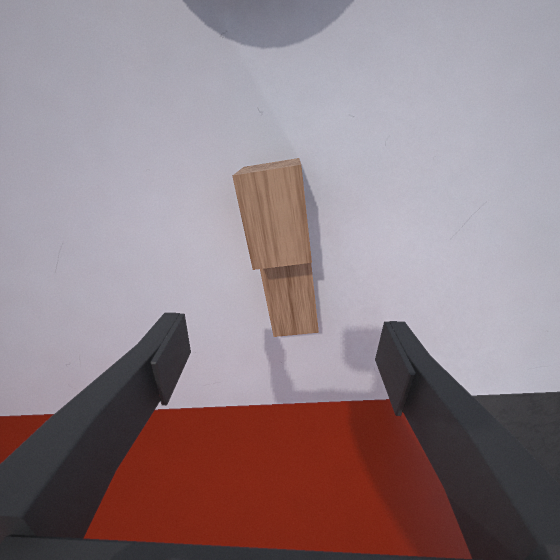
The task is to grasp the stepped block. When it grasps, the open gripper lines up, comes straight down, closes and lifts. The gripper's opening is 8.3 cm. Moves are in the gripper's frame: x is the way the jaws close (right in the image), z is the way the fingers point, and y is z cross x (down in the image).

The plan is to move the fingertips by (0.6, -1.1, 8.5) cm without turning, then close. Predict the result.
It's held firmly, and lifts cleanly.

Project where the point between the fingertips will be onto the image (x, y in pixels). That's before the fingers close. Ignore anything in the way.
(294, 245)
